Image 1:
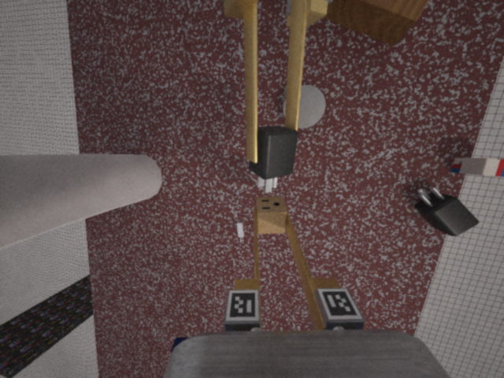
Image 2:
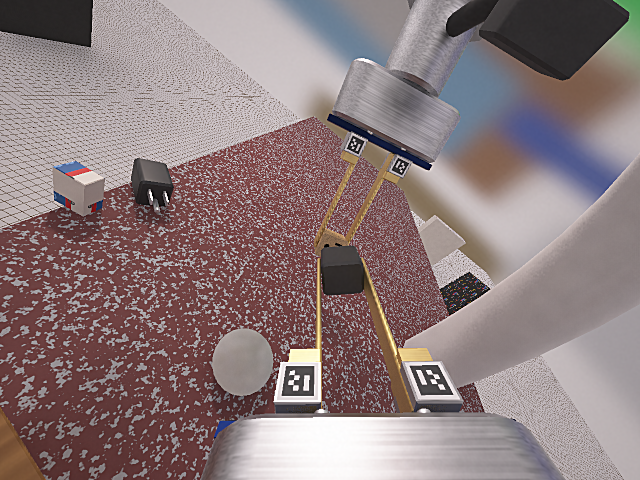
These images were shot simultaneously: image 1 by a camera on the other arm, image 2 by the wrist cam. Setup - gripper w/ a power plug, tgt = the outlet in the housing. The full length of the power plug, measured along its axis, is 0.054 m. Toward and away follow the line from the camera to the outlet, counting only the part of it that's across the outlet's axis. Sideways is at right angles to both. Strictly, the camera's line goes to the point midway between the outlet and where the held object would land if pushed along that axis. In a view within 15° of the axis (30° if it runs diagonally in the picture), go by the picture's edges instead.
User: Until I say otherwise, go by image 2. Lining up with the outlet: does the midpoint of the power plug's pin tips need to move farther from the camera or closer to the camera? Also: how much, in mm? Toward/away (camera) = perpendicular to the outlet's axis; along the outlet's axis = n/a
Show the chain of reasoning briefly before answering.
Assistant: Image 2: tip at x=337, y=253, outlet at x=331, y=248
Image 1: tip at x=269, y=188, outlet at x=270, y=204
Let g be the gap along the axis, d the offset away from image 2's camera, and s the offset to the right in image 2
s ≈ 3.8 mm
In image 2 it looks 6.7 mm out along the axis: 0.34 g + 0.94 d - 0.02 s = 6.7
In image 1 it looks 14.8 mm out along the axis: 0.81 g + 0.36 d - 0.46 s = 14.8
Solving: g = 20.5 mm, d = -0.2 mm
Answer: 0.2 mm farther
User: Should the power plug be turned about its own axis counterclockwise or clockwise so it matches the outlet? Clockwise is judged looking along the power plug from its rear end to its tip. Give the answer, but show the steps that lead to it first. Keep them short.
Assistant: Across its tip, its midline runs from x=329, y=254 to x=346, y=252
Matched to the outlet, that would run from x=330, y=250 to x=345, y=256
So it's rolled about 28° counterclockwise
Answer: clockwise
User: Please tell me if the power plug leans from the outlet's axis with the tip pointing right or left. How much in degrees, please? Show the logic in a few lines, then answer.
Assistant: Tip at x=337, y=253
50 mm back along its center line: x=342, y=277
If it were straight, that would be at x=347, y=275
The difference has a component of 5.2 px left
At about 1.29 px/mm, that's 5.2 / 1.29 = 4.0 mm
Its rear end leans asin(4.0 / 50) = 5° that way, so its tip points right
Answer: 5° right
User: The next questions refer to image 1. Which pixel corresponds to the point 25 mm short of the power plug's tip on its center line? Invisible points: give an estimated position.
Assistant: x=271, y=162
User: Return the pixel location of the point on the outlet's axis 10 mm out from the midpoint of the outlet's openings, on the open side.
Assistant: x=271, y=195
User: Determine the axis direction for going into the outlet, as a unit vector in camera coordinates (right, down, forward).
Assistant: [0.03, 0.85, 0.52]
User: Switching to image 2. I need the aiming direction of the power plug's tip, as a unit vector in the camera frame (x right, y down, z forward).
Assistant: [0.00, -0.31, 0.95]
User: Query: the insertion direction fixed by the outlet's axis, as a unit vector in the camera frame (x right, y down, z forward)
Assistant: [-0.07, -0.28, 0.96]
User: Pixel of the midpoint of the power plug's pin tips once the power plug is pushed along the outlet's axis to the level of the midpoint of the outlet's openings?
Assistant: x=334, y=247
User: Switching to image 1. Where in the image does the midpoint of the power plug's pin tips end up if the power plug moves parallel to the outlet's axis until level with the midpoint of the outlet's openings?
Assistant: x=268, y=205
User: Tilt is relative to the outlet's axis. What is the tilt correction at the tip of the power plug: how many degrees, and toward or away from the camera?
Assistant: 4° away from the camera
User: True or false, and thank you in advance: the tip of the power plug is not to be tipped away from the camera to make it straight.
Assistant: False
